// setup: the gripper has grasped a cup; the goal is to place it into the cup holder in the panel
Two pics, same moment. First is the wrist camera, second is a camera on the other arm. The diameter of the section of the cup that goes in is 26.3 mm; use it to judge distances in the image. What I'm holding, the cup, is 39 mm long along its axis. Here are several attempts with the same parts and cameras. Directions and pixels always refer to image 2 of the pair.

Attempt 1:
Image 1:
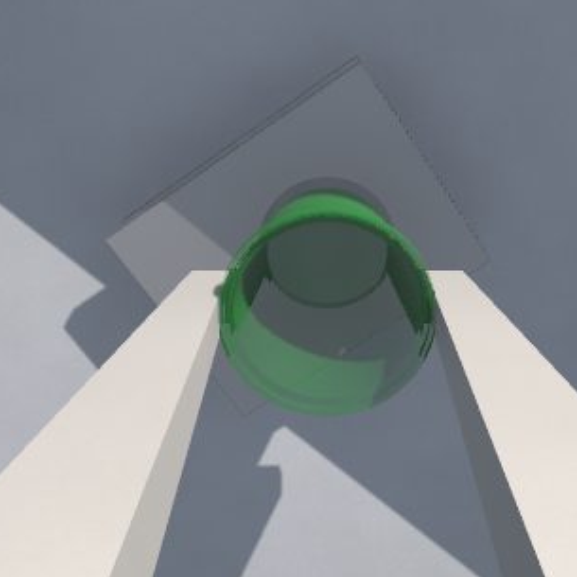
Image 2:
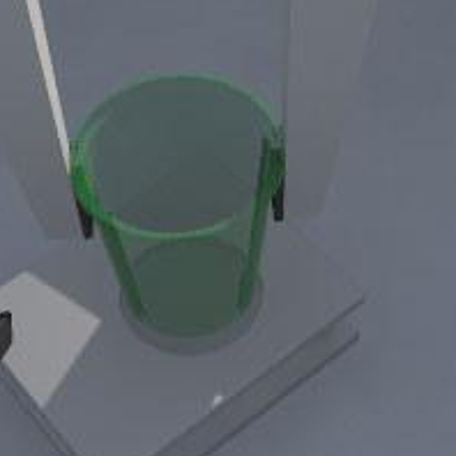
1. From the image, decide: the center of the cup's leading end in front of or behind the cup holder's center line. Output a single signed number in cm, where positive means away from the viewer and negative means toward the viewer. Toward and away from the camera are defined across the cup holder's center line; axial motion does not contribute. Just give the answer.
0.00
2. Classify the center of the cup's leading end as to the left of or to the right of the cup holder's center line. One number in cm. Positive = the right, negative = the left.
0.00
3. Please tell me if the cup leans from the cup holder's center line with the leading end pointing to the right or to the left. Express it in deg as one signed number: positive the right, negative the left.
0.0
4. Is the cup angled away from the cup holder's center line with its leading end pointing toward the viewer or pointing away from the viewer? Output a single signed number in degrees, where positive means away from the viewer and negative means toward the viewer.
0.0
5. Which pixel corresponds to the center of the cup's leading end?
[189, 278]
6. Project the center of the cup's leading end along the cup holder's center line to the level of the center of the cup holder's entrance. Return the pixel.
[190, 293]

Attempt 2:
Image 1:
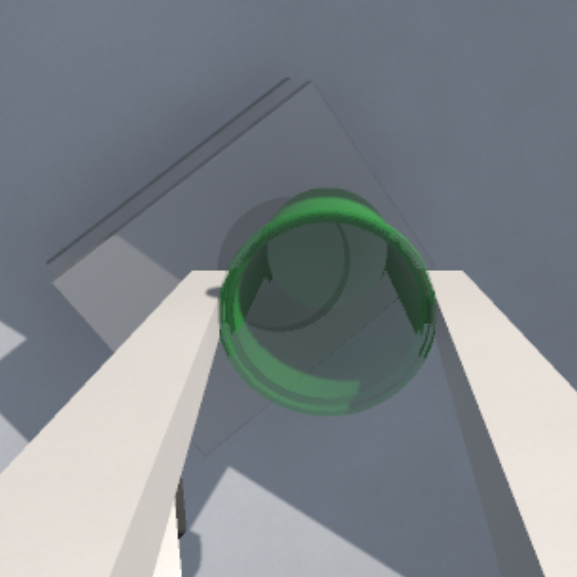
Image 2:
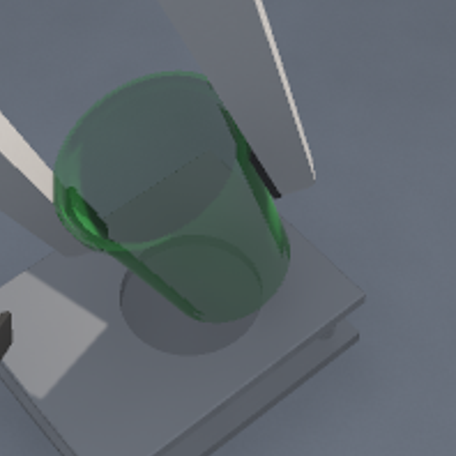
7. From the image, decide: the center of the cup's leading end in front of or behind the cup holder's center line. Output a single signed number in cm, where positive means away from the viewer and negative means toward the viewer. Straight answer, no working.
0.35
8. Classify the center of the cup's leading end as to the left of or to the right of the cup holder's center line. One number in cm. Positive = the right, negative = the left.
0.75
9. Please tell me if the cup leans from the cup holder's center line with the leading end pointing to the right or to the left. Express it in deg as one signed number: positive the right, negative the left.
19.1
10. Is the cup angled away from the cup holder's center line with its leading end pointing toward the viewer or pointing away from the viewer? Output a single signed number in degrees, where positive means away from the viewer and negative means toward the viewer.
3.3
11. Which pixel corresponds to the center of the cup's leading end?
[226, 262]
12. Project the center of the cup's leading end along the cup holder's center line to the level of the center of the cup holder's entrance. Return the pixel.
[227, 275]

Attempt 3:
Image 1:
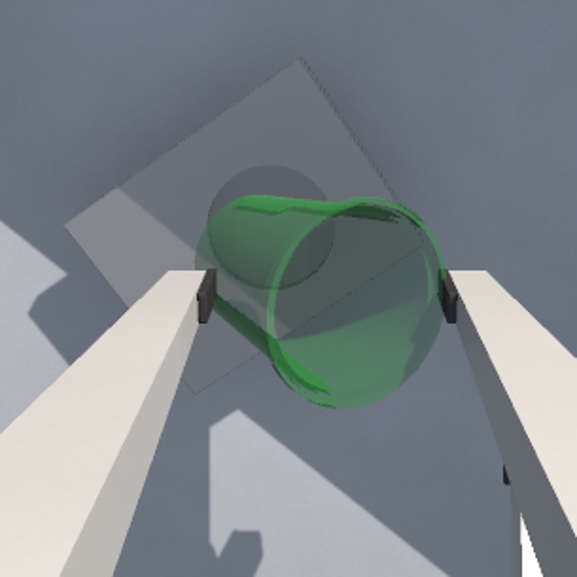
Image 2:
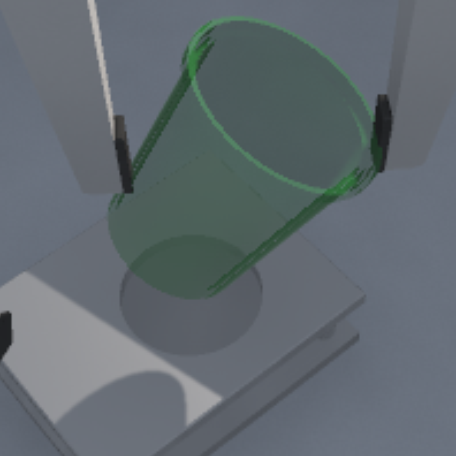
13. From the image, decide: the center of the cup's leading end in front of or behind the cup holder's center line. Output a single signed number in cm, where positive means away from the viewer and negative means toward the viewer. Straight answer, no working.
-0.16
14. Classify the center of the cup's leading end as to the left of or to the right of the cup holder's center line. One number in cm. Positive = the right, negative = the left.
-0.20
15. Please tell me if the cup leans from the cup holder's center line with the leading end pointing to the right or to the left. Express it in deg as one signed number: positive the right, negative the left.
-31.7
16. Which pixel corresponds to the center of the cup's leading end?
[173, 236]
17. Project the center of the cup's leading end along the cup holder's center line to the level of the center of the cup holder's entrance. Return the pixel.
[181, 301]

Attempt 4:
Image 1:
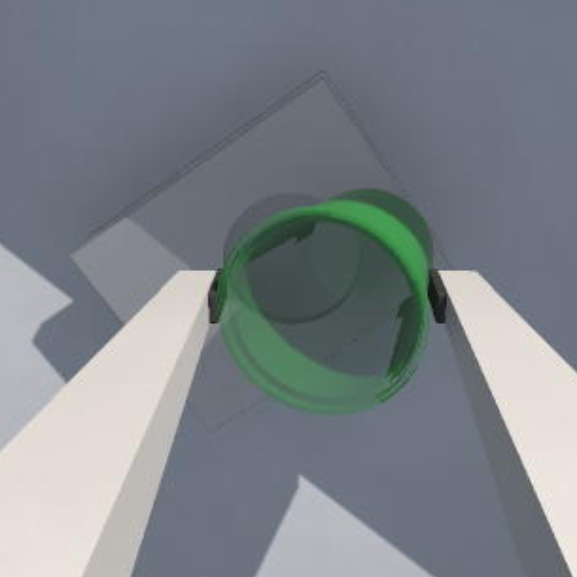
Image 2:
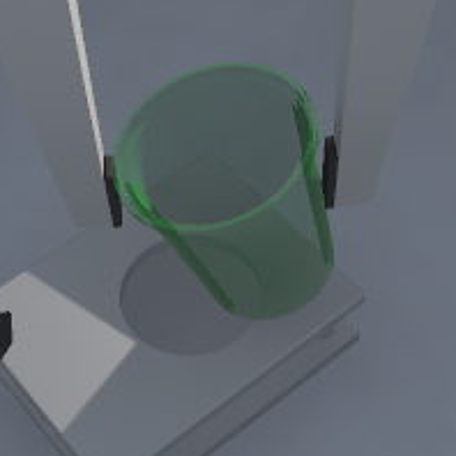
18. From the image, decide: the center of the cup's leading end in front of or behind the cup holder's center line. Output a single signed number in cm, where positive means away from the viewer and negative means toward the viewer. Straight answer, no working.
0.38
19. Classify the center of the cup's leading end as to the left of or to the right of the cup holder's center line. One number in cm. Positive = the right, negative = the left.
1.57
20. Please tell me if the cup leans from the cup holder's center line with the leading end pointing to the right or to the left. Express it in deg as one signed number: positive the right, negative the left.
14.7
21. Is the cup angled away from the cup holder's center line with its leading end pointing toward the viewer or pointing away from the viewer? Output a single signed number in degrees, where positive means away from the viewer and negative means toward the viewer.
0.9
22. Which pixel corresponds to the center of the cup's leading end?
[268, 261]
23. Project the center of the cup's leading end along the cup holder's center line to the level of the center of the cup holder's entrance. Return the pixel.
[268, 273]
